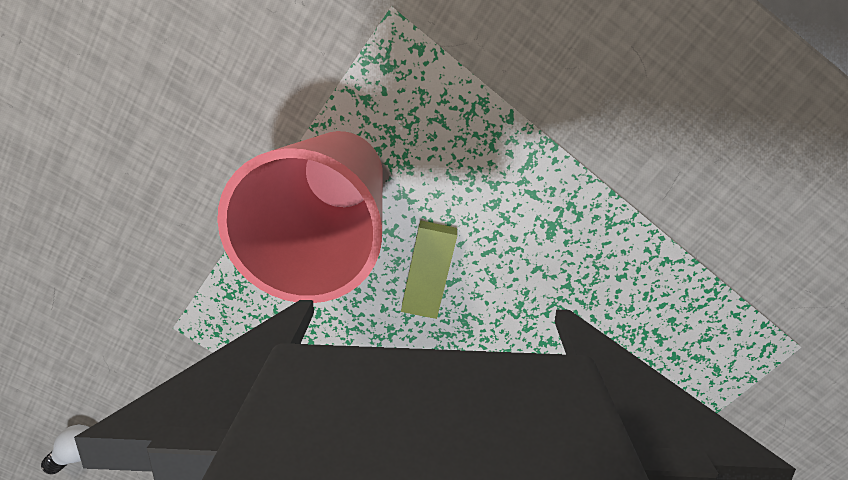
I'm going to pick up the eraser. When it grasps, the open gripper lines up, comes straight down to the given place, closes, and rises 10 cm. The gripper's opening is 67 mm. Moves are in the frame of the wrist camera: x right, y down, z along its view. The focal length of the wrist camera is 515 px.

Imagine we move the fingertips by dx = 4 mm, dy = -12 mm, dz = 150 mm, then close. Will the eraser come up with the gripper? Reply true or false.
true

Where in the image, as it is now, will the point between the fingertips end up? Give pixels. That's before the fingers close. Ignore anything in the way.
[436, 253]

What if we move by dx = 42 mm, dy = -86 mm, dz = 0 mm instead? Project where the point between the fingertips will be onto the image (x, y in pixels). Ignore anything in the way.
[585, 1]

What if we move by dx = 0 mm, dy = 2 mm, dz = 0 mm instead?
[434, 319]

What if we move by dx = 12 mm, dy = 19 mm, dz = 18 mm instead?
[469, 363]

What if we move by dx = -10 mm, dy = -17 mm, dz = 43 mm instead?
[402, 245]
